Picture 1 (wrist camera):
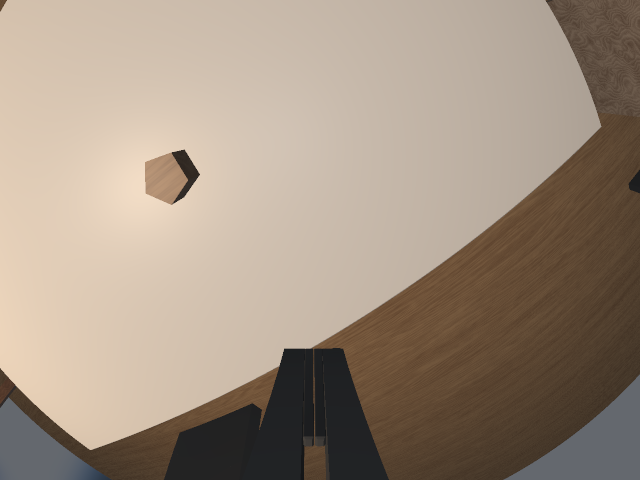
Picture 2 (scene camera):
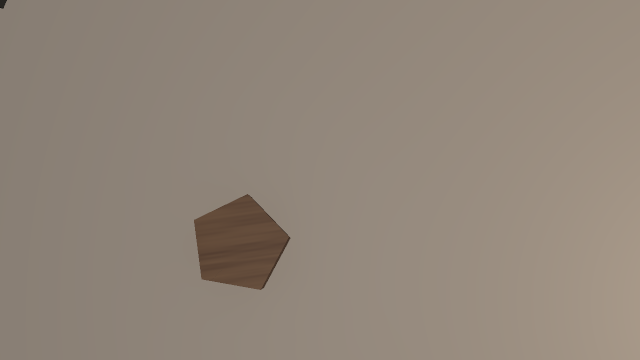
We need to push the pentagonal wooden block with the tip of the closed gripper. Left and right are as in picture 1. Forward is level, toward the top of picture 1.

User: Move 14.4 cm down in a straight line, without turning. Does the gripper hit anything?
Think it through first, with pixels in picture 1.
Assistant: Path of the gripper's tip: (313, 352) to (313, 213)
Height above the table: 13.1 cm to -1.3 cm
After 13.2 cm, a finger hits the table at (313, 220).
Answer: Yes.
